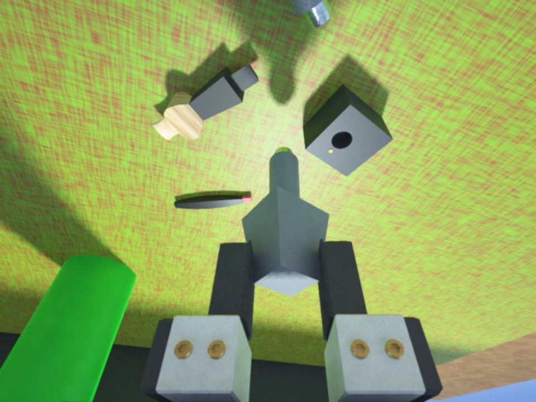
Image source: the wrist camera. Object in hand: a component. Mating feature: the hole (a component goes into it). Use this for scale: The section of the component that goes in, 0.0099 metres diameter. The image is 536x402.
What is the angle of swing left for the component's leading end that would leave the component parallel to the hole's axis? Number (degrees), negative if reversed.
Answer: 0

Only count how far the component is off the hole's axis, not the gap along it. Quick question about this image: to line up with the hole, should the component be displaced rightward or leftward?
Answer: It should be displaced rightward.

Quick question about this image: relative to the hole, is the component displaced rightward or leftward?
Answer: It's displaced leftward.
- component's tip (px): (283, 154)
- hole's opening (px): (341, 140)
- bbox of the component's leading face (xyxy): [274, 146, 292, 161]
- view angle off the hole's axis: 36 deg
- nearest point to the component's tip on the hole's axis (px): (343, 145)
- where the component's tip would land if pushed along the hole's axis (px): (283, 148)
